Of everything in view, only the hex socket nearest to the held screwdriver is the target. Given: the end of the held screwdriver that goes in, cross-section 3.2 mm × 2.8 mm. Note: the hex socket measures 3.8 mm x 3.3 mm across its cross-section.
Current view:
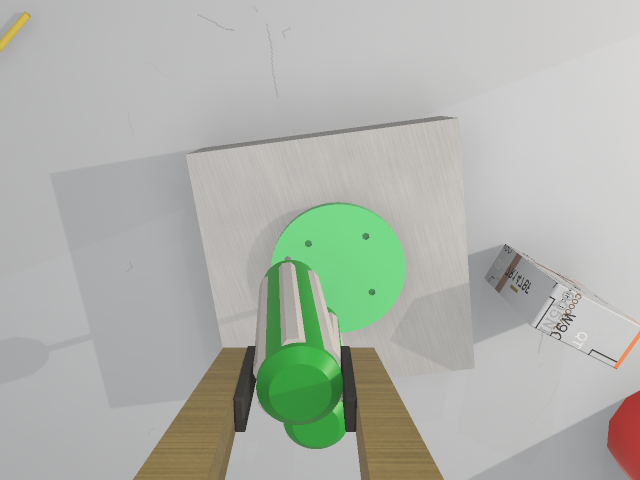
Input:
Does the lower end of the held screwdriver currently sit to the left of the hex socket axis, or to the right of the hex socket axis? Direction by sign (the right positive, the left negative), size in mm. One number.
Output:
-8.5

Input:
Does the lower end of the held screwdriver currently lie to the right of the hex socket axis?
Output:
no

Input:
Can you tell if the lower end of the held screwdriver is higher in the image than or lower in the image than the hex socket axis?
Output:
higher

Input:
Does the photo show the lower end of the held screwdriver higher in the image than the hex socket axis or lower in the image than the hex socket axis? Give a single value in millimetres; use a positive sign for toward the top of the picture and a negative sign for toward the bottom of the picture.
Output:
0.9

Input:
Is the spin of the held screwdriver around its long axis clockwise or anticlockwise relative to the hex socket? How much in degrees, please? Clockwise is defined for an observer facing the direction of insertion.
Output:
Unclear from this view: somewhere between 29.0 degrees clockwise and 7.0 degrees anticlockwise. I'd look again from closer, or from another side.

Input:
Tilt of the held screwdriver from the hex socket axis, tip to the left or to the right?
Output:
left

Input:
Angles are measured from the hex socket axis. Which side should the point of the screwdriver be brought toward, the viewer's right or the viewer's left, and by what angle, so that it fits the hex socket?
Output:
The viewer's right, 4.4°

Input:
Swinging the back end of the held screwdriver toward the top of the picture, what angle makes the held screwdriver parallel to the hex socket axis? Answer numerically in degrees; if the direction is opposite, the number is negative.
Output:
-0.7

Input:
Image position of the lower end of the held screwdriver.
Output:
x=287, y=259

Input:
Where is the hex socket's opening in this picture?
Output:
x=308, y=243

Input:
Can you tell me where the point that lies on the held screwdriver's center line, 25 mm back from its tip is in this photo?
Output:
x=289, y=276

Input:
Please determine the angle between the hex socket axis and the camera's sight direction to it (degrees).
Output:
14.6

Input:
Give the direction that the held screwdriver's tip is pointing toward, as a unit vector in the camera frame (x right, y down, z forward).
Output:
[-0.08, -0.24, 0.97]

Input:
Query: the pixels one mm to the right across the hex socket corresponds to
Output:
2.1

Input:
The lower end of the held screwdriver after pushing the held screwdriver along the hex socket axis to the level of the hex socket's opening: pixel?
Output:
x=290, y=241
